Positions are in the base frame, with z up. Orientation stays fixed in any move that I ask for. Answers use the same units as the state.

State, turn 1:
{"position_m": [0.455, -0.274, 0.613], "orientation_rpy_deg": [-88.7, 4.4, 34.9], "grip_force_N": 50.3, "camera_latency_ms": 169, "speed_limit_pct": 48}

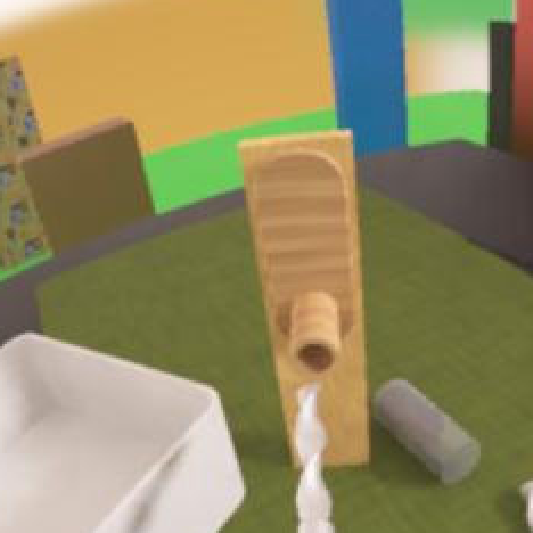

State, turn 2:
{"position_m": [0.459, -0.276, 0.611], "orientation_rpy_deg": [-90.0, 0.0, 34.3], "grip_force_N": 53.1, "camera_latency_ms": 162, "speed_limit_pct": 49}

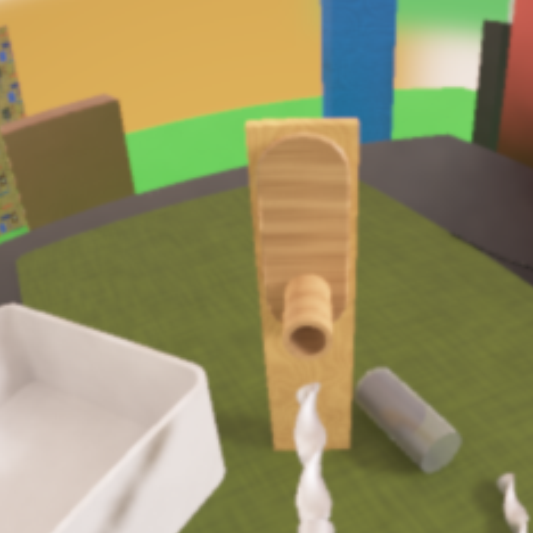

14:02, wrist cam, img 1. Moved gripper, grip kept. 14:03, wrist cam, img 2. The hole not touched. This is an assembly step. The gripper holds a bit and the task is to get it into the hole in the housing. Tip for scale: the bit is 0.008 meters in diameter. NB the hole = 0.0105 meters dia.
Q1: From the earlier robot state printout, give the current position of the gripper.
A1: [0.459, -0.276, 0.611]
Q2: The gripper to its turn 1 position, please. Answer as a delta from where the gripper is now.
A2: [-0.004, 0.002, 0.002]
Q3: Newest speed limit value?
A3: 49%
